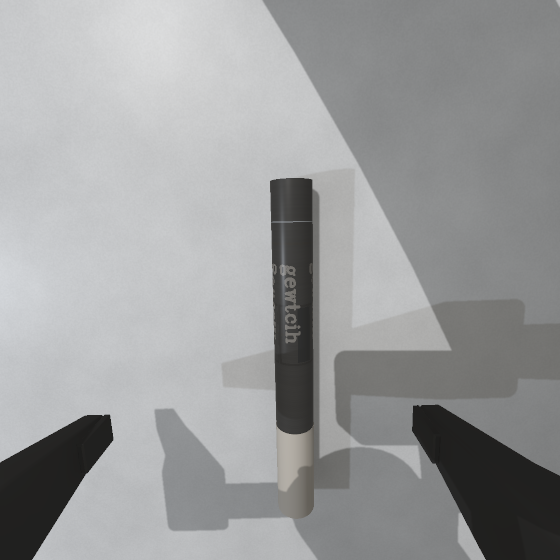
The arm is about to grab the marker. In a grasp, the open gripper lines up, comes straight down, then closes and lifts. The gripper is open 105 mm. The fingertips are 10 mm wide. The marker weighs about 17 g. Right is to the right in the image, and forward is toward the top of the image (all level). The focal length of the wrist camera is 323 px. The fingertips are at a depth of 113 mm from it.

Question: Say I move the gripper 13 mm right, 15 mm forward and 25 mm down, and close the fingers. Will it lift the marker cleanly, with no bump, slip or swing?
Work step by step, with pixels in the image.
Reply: Open fingertips: (172, 358) and (423, 350)
Their height above the table: 7 mm
Way in: clear.
The fingers overlap it by 9 mm from their tips.
Width at the pads: 15 mm
Once gripped, the pads press on it head-on.
Weight: about 17 g
Center of mass: (293, 357), 1 mm horizontally from the middle of where it's gripped
The pads can hold that.
Answer: Yes.

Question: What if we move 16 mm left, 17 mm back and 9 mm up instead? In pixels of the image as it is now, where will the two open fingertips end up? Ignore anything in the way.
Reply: (56, 491) and (371, 482)
